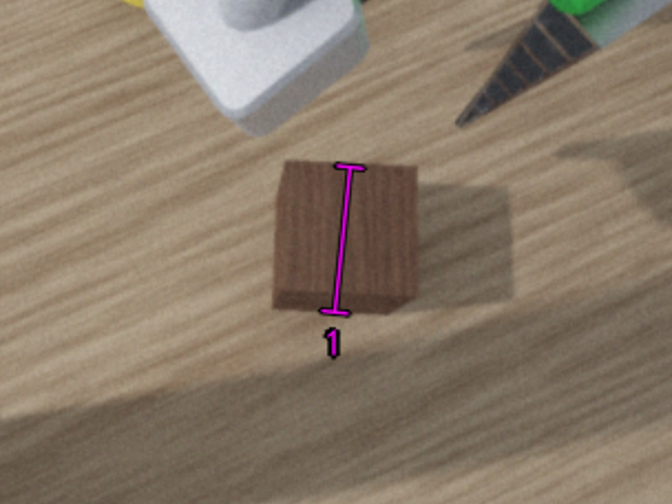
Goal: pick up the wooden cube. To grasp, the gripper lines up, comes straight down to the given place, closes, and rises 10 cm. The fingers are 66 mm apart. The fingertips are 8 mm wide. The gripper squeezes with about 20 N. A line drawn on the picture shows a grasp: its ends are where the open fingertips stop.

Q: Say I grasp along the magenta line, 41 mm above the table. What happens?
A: It's held firmly, and lifts cleanly.
